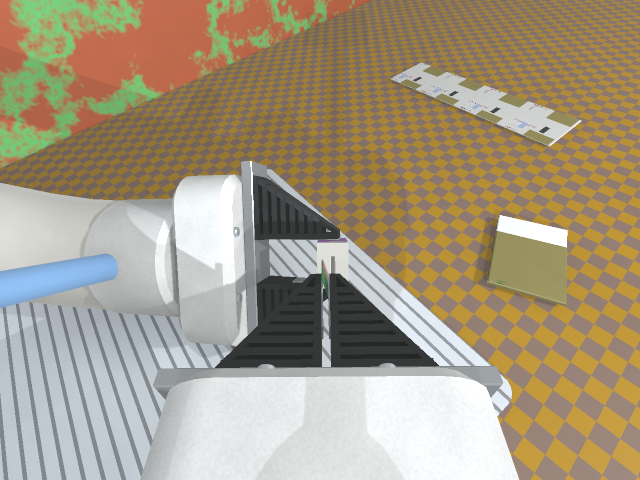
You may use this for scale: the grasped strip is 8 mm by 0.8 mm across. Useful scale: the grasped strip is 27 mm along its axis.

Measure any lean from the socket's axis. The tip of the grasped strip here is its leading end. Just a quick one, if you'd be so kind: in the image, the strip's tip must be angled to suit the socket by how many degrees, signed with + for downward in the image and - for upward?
+6.7°
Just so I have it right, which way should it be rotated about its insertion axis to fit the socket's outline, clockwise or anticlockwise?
Clockwise
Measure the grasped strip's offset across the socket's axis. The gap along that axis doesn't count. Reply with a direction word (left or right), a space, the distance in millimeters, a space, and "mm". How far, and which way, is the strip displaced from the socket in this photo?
left 4 mm
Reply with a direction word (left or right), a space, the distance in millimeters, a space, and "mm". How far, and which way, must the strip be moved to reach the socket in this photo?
right 4 mm
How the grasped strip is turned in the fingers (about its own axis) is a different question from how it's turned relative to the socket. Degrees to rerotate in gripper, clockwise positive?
+17.6°
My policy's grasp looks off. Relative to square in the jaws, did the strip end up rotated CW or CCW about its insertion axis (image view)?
CCW
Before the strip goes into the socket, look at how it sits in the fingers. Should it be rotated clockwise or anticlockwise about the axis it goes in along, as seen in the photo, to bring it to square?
It should be rotated clockwise.
